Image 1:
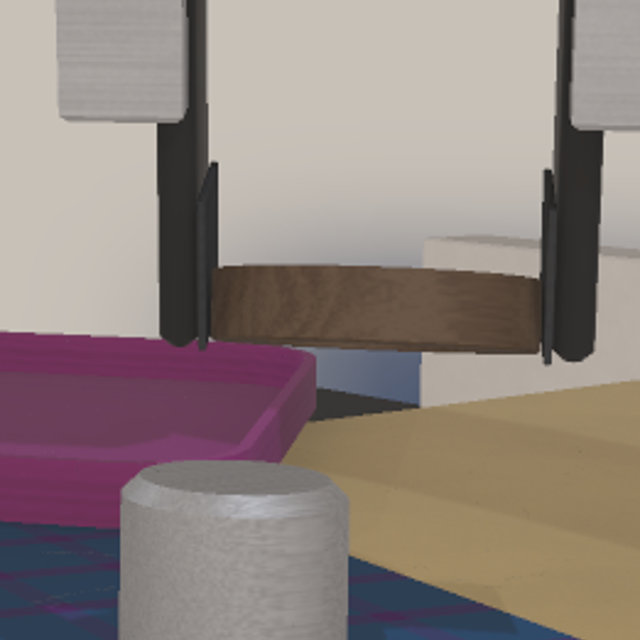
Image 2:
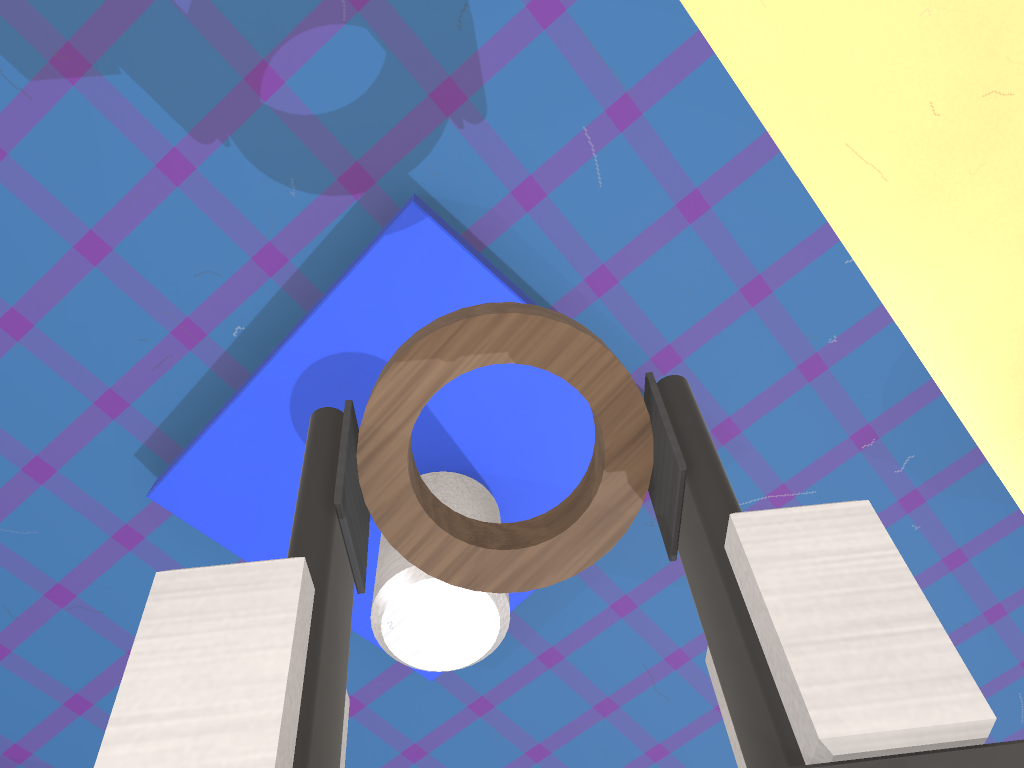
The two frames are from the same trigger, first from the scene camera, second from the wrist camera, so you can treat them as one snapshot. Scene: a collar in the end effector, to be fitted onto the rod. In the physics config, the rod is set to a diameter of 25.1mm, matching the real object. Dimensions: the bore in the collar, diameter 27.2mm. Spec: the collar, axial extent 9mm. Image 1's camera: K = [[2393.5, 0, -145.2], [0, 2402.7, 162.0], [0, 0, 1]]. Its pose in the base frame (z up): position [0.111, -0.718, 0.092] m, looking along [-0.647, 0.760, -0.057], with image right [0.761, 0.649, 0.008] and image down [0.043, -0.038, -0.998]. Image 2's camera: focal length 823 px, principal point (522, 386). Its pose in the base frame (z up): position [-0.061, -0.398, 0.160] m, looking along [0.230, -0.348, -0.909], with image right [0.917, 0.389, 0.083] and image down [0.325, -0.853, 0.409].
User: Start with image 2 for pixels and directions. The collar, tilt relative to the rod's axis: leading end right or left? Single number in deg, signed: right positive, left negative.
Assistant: 0
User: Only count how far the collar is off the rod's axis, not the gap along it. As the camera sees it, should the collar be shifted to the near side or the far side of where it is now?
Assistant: the far side
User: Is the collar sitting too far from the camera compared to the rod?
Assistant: No
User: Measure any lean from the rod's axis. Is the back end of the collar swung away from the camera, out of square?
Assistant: No
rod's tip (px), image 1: (234, 476)
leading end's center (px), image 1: (373, 346)
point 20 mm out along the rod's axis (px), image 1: (237, 296)
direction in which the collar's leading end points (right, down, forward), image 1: [-0.05, 0.99, -0.09]
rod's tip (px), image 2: (440, 625)
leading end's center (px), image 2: (503, 438)
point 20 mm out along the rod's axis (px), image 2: (440, 711)
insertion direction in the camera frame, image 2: [-0.08, -0.41, 0.91]
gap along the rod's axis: 9.7 mm
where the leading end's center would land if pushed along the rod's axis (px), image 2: (500, 410)
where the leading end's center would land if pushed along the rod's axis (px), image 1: (371, 423)
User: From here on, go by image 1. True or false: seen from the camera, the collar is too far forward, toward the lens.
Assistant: False
